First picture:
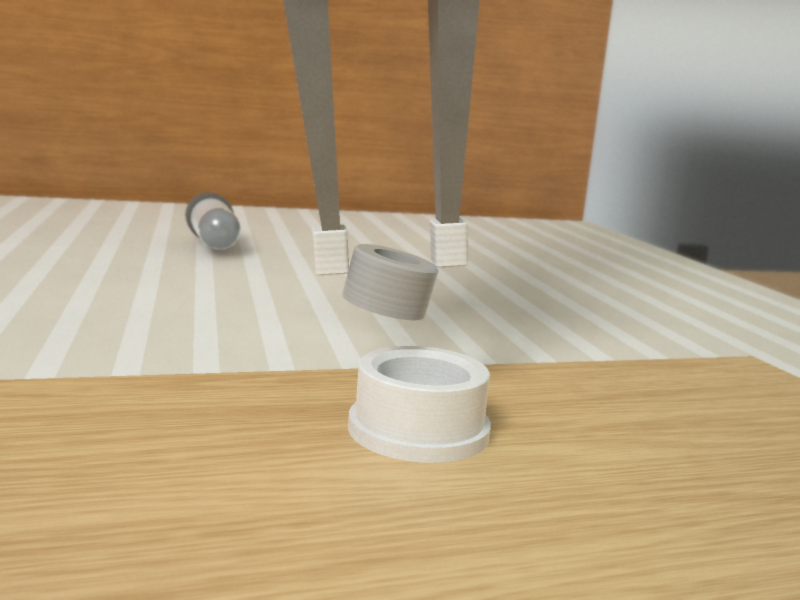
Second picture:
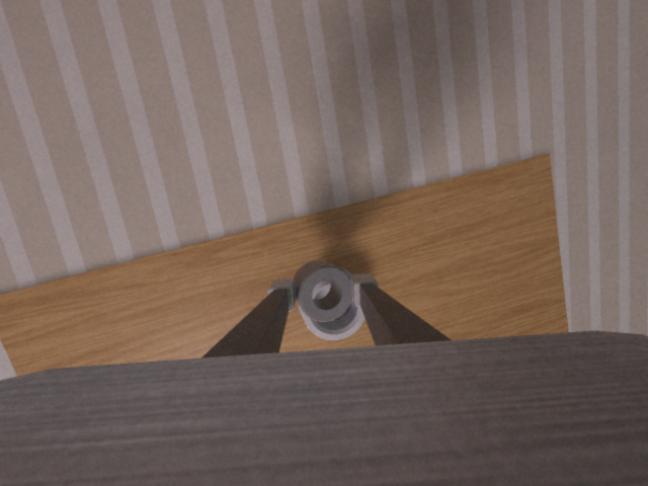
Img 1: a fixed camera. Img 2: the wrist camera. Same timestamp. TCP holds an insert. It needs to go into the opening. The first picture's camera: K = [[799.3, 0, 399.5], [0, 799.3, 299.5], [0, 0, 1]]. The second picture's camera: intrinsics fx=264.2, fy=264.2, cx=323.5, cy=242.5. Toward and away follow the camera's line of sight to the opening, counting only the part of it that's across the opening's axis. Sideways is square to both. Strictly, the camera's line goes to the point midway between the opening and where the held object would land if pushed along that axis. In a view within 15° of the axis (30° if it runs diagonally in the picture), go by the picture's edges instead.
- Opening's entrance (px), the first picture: [424, 366]
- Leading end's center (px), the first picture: [383, 304]
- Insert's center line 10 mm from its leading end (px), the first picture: [391, 275]
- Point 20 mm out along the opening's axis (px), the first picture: [430, 303]
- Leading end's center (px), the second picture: [317, 285]
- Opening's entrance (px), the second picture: [335, 309]
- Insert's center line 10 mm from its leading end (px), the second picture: [323, 290]
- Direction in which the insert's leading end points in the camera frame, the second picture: [-0.32, -0.11, 0.94]
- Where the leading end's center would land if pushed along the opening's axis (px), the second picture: [314, 279]
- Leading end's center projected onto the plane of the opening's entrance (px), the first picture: [380, 344]
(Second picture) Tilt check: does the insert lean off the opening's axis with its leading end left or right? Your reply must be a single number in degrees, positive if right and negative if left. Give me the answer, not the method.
-10.2
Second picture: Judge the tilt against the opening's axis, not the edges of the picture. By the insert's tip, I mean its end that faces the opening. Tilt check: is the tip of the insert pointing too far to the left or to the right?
left
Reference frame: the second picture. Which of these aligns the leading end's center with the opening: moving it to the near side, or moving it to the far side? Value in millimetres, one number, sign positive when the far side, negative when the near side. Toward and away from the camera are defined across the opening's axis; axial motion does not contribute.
22.8
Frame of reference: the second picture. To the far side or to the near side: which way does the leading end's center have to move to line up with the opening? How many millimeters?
Far side, 22.8 mm
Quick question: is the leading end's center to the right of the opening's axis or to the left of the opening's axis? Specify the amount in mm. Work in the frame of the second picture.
Left, 4.0 mm
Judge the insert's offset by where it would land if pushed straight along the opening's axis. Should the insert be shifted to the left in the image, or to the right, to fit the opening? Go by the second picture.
It should be shifted to the right.
